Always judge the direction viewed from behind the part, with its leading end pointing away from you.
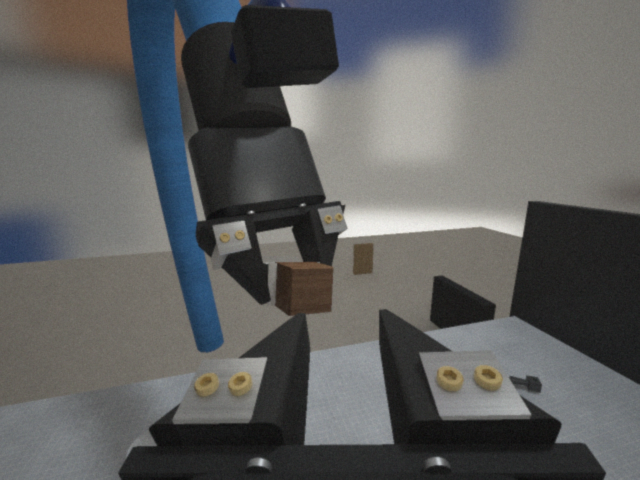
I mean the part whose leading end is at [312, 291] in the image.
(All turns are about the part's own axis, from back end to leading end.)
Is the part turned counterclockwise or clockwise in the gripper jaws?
Counterclockwise
